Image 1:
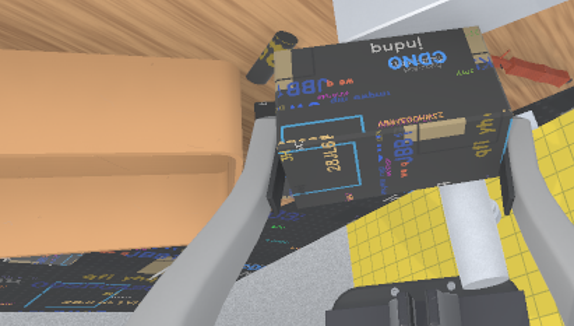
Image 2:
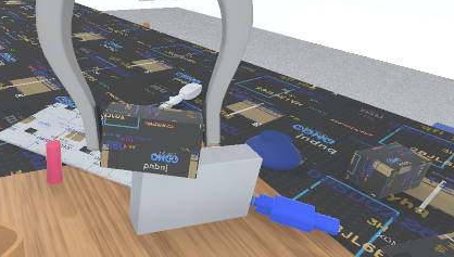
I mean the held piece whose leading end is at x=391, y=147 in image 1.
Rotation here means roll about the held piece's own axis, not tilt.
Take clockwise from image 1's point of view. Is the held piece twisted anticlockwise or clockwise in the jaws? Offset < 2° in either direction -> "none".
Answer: anticlockwise
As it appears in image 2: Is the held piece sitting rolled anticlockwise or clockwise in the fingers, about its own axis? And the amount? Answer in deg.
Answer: 10.3° clockwise
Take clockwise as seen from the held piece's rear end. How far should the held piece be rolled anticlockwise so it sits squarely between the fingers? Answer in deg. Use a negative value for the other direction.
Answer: -10.3
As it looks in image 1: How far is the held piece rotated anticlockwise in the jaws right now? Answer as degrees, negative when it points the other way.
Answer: 10.3
